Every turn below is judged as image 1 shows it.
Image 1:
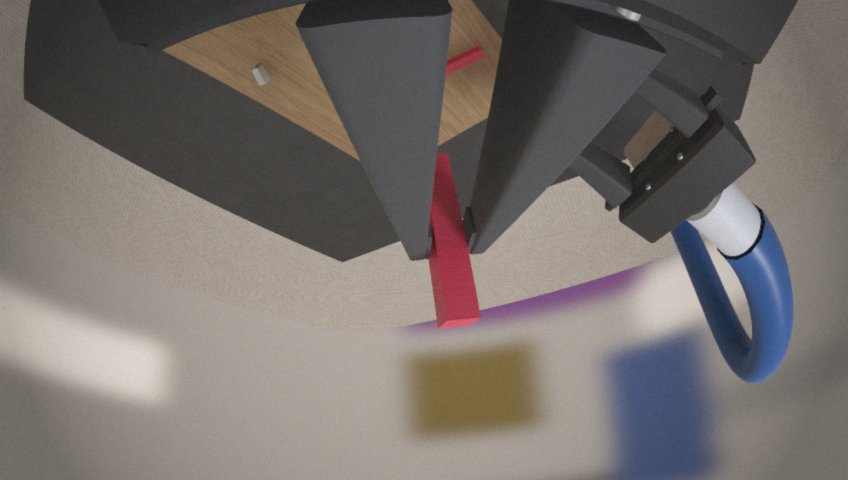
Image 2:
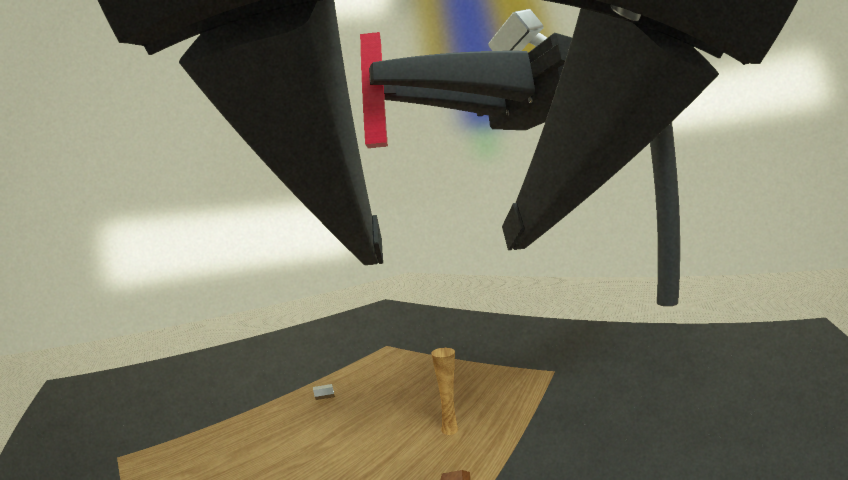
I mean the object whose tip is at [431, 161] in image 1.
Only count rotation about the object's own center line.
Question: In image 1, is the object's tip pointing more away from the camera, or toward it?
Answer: away
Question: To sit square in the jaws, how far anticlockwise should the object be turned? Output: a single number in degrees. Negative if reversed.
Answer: 11.5
